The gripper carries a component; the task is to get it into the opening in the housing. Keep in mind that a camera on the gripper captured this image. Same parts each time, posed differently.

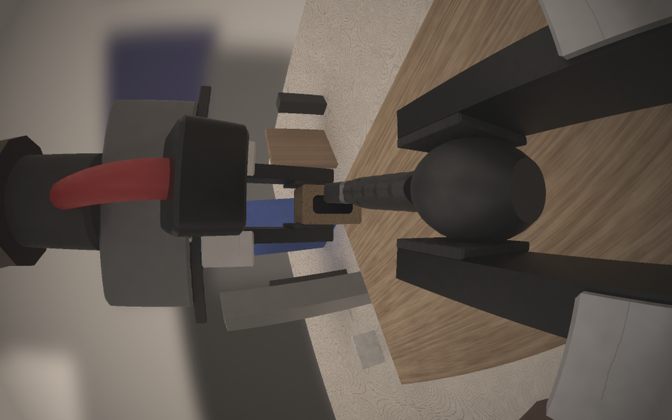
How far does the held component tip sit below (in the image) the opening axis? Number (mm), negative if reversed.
-4.0
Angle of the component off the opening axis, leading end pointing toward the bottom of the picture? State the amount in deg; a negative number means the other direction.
-4
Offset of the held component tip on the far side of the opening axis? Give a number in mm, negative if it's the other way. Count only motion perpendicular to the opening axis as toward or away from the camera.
-5.3
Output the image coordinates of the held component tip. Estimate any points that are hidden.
(345, 194)
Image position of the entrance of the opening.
(333, 204)
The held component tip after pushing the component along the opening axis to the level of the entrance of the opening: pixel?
(322, 198)
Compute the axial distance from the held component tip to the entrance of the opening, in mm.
34.2 mm

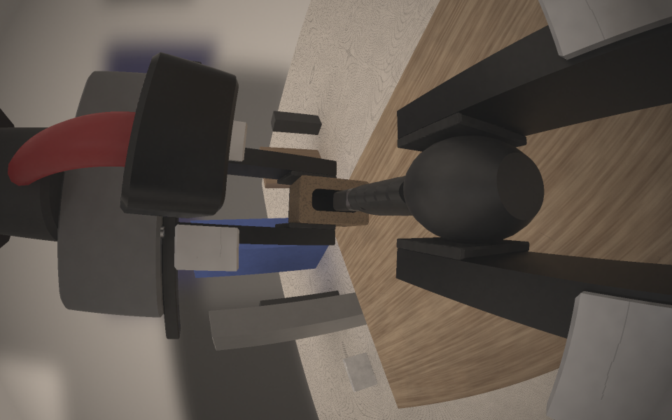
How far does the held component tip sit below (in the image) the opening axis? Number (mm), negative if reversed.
2.9
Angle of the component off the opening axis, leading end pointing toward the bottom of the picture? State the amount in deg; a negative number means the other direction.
-4
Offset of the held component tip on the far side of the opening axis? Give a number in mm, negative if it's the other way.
3.7
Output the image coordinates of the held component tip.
(355, 202)
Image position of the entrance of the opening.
(336, 200)
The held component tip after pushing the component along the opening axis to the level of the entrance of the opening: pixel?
(345, 204)
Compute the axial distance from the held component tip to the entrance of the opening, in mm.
11.2 mm

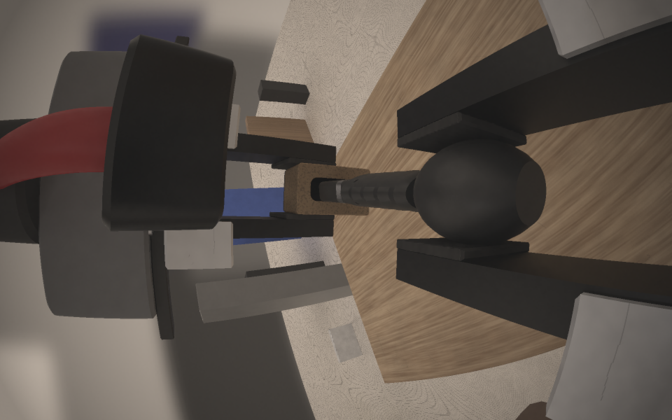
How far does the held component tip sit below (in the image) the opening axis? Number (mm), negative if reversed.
-0.1
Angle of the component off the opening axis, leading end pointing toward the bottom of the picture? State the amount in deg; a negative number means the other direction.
-3
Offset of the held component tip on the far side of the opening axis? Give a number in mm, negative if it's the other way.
0.1
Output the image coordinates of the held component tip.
(341, 189)
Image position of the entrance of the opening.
(335, 190)
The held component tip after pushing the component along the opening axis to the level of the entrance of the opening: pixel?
(336, 190)
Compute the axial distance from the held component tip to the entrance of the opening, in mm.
5.0 mm
